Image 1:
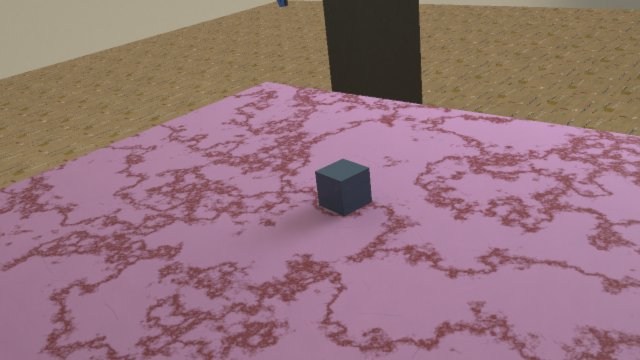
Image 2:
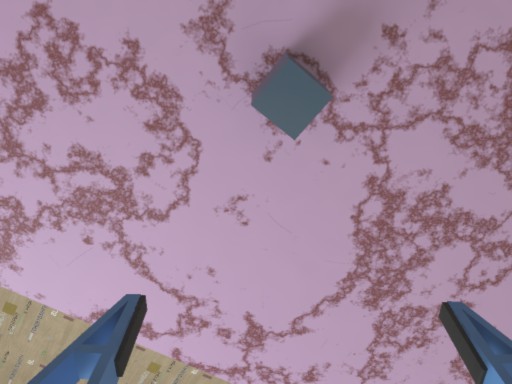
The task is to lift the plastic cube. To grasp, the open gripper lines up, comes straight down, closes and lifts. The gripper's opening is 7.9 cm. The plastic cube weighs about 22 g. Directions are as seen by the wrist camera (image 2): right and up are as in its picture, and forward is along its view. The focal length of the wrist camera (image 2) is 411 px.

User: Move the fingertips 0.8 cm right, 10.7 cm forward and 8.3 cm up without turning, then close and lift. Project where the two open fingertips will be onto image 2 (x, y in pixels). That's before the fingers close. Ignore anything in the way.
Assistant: (215, 90) and (364, 93)

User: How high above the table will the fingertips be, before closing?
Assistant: 1.5 cm

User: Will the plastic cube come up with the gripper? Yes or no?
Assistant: Yes

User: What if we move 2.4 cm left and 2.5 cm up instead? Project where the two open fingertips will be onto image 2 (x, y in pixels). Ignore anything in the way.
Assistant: (57, 210) and (350, 216)

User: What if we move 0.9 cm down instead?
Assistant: (146, 334) and (439, 341)
